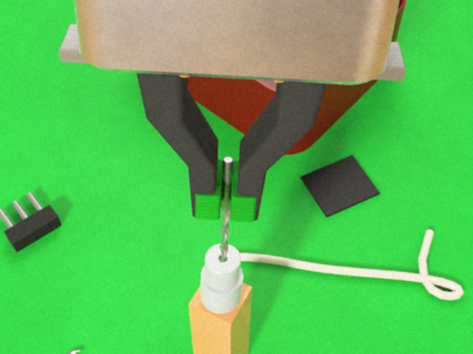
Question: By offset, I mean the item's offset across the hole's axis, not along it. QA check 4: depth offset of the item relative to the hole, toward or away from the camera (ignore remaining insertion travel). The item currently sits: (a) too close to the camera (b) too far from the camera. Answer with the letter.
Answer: a
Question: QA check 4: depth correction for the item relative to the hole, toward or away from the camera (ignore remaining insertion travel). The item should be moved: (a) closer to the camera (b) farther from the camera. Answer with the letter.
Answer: b
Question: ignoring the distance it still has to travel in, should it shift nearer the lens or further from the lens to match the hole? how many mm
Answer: further from the lens, 6.8 mm
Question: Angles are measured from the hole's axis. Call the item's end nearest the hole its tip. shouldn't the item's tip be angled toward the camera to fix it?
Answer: no
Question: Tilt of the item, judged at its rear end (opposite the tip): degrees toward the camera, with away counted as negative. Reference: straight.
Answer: -11°
